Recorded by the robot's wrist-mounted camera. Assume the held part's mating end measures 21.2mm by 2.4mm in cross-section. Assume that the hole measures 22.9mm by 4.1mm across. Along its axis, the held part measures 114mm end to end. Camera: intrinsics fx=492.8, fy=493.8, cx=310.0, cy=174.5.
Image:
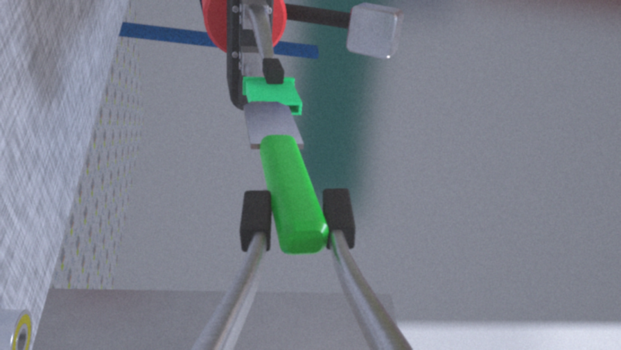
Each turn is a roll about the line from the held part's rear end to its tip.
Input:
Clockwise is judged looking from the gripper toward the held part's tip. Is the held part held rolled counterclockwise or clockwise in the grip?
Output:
clockwise
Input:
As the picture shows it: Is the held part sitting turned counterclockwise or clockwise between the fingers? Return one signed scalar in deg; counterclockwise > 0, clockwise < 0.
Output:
-5
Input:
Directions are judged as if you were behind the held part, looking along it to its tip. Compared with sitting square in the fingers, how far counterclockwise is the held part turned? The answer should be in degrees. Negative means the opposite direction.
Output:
-5
